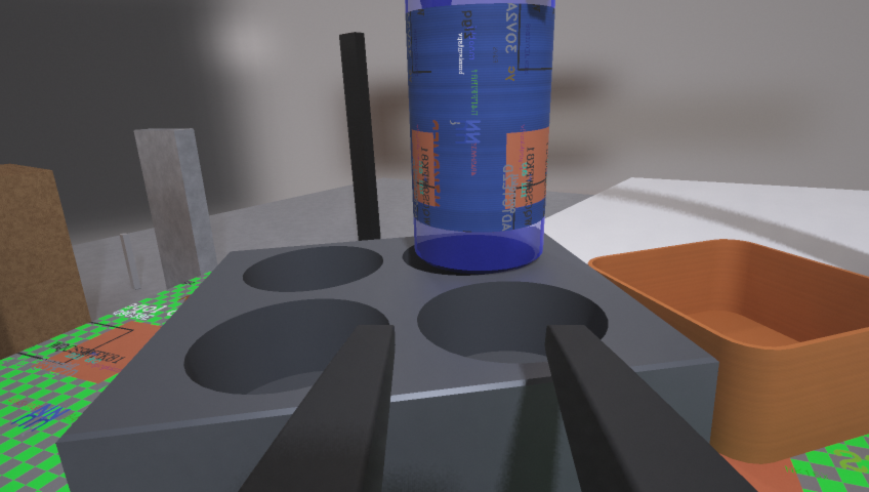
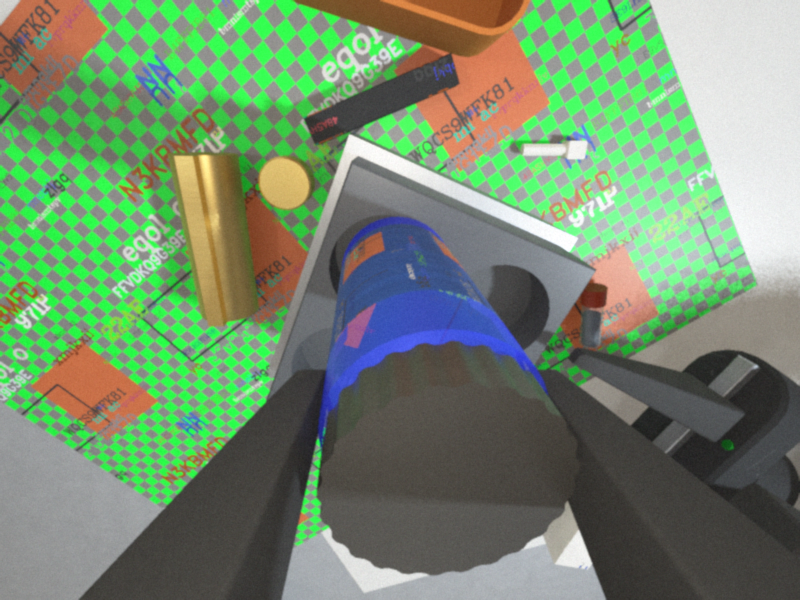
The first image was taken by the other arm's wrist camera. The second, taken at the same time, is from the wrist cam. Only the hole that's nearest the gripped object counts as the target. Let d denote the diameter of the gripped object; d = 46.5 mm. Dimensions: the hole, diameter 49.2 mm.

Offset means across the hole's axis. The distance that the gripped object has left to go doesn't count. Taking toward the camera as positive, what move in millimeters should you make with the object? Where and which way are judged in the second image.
-1 mm

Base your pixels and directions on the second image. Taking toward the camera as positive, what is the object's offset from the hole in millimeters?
1 mm

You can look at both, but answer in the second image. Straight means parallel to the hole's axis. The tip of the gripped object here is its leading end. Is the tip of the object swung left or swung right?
It's swung left.

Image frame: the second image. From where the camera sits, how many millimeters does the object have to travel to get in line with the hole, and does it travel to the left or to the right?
5 mm, to the left
